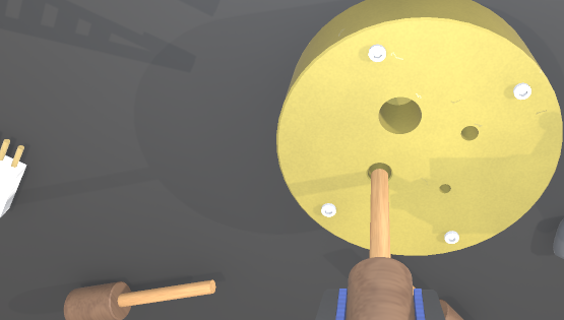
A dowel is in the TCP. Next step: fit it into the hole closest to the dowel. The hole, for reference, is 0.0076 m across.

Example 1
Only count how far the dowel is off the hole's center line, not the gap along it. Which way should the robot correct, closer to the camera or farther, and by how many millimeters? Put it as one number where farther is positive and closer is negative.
-1 mm
